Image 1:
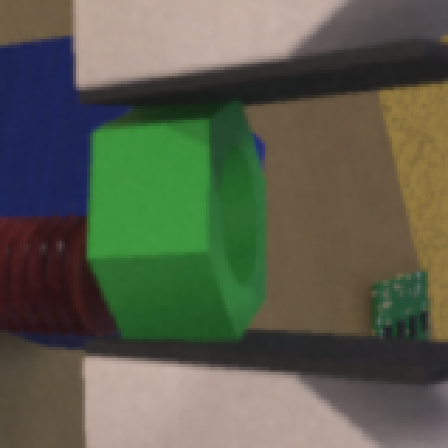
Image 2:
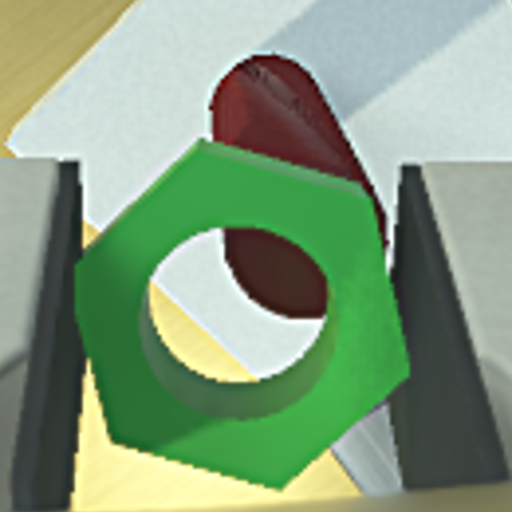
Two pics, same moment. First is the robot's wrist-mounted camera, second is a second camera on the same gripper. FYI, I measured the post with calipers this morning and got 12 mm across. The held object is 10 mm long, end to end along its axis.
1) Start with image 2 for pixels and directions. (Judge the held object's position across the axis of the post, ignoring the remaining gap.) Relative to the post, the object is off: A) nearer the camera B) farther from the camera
B

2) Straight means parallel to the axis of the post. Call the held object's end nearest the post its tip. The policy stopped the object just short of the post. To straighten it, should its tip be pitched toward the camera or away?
Its tip should be pitched toward the camera.

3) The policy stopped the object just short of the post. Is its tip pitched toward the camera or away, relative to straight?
Its tip is pitched away from the camera.

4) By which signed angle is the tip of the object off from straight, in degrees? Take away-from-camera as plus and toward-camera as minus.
+8.8°

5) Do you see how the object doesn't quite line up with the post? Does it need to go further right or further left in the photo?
It needs to go further right.

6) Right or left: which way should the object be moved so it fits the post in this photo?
right

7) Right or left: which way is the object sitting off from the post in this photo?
left
